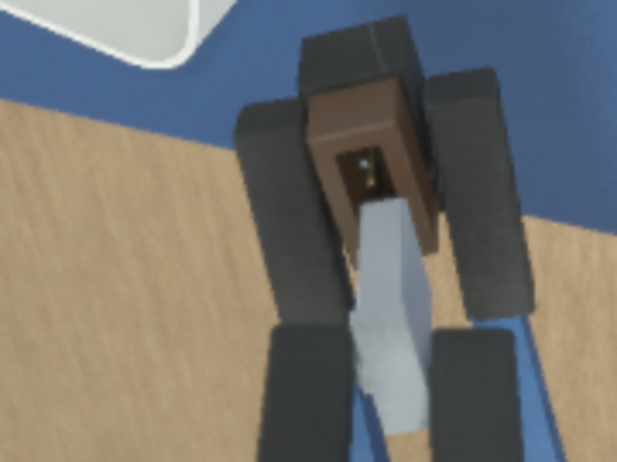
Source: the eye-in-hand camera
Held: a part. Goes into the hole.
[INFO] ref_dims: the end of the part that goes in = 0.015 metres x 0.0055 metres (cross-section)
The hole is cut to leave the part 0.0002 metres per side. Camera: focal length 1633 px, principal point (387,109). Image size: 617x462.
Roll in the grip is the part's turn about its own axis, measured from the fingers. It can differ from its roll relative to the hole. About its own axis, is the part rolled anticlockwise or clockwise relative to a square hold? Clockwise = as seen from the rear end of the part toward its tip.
anticlockwise

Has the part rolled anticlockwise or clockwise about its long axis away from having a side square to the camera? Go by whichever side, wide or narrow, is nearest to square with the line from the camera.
anticlockwise

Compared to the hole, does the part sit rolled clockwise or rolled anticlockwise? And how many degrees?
2° clockwise

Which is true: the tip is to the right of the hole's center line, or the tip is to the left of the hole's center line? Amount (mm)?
3.0 mm right

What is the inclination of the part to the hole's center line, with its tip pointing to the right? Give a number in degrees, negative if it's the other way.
0

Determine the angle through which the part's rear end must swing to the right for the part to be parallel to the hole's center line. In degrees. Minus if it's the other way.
0

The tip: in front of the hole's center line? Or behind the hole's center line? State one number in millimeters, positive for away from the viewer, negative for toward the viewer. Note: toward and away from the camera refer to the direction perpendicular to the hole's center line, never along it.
3.4

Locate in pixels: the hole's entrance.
(373,199)

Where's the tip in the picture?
(397,249)

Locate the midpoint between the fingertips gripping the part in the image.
(392,357)

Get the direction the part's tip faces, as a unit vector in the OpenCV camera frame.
[0.02, -0.53, 0.85]

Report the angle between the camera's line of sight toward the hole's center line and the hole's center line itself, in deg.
35

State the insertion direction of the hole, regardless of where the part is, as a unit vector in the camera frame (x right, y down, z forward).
[0.01, -0.53, 0.85]

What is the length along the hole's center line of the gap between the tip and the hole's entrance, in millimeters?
5.5

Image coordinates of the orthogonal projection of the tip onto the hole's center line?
(372,226)

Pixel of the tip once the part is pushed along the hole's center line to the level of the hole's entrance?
(397,222)

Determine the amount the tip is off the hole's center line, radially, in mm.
4.5
